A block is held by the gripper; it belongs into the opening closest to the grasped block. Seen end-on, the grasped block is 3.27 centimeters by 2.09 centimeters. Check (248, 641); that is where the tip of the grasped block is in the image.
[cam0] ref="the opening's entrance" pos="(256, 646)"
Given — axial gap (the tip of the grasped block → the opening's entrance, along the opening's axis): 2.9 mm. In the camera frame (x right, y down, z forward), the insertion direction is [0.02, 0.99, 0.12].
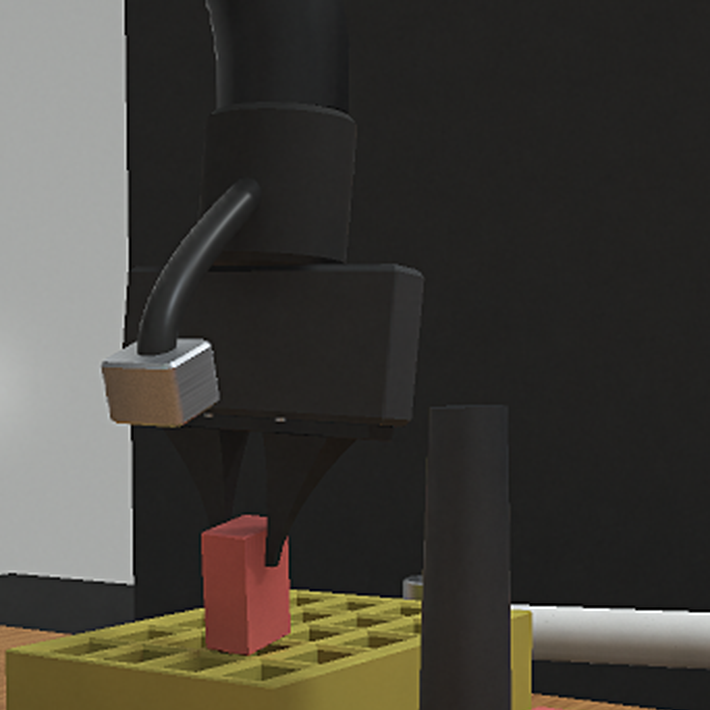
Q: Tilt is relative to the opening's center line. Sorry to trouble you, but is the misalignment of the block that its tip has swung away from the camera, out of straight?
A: Yes

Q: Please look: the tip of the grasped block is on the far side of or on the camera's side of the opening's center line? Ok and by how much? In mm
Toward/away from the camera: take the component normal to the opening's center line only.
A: Hard to tell from this view: somewhere between 20 mm to the camera's side and 1 mm to the far side. I'd look again from closer, or from another side.

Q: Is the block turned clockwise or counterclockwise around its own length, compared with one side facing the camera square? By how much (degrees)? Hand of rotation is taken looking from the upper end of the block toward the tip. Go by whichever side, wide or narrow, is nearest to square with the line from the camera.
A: Clockwise, 33°

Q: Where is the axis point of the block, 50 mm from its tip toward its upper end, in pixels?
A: (244, 526)

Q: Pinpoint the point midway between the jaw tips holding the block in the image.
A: (245, 563)

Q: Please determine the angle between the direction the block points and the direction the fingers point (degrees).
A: 12°

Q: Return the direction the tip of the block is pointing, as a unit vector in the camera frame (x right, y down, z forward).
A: [0.07, 0.96, 0.26]

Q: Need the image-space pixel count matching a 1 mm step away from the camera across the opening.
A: 0.4

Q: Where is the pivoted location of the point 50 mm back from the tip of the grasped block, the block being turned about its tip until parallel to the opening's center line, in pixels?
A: (248, 522)
